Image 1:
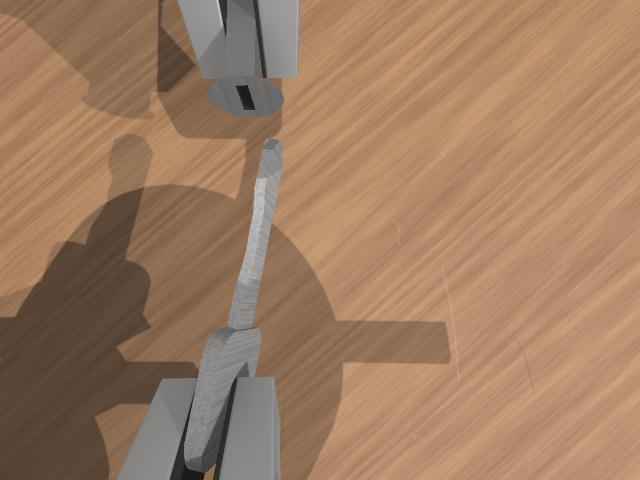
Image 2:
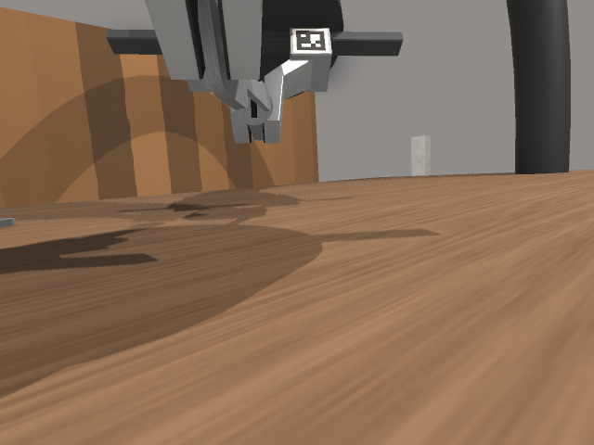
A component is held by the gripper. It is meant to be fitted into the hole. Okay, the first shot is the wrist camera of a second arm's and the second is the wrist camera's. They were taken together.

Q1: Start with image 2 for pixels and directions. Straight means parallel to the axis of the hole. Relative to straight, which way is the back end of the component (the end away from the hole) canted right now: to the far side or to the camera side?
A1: Camera side

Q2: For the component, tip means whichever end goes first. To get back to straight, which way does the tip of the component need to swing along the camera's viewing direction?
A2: Toward the camera

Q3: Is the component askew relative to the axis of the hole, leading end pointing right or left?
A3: Right

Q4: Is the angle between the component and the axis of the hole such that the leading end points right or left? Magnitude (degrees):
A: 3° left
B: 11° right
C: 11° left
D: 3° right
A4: B

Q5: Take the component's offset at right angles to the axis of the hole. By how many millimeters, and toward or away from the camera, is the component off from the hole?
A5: 2 mm toward the camera.

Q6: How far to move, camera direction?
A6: 2 mm away from the camera.

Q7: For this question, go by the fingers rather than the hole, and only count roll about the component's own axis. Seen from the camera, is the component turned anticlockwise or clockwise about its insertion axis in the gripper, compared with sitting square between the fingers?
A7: Anticlockwise

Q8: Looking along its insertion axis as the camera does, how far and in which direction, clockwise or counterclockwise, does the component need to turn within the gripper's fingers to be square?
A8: It needs to turn 7° clockwise in the fingers.

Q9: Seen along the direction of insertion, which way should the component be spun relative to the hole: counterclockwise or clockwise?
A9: It should be spun clockwise.

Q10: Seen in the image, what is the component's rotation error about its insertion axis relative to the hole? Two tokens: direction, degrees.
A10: anticlockwise 7
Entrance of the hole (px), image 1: (245, 98)
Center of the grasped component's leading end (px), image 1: (275, 142)
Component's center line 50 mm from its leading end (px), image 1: (220, 426)
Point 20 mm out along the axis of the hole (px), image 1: (243, 203)
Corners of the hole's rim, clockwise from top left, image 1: (235, 85), (247, 84), (255, 109), (244, 110)
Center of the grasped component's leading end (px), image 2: (268, 101)
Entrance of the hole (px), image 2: (253, 106)
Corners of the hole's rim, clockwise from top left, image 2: (250, 94), (256, 94), (257, 117), (251, 117)
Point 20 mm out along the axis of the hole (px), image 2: (249, 87)
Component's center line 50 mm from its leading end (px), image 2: (215, 46)
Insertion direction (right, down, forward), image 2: [-0.05, -0.05, 1.00]
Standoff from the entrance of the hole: 8 mm
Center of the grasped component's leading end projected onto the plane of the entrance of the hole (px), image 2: (268, 108)
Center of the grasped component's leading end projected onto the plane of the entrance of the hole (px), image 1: (276, 99)

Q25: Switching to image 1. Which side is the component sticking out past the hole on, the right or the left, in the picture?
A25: right

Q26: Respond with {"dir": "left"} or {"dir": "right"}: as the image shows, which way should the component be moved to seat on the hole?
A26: {"dir": "left"}
